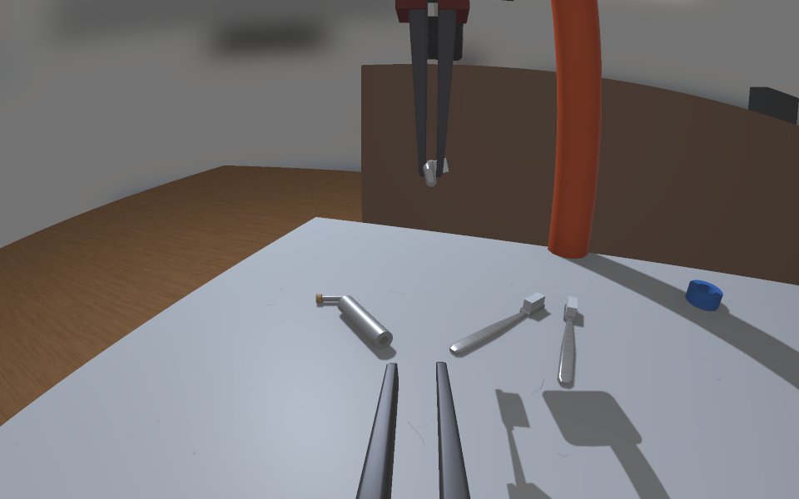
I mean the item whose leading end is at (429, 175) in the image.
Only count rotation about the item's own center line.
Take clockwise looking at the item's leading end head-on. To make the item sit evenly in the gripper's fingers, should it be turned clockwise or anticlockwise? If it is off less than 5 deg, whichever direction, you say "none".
clockwise
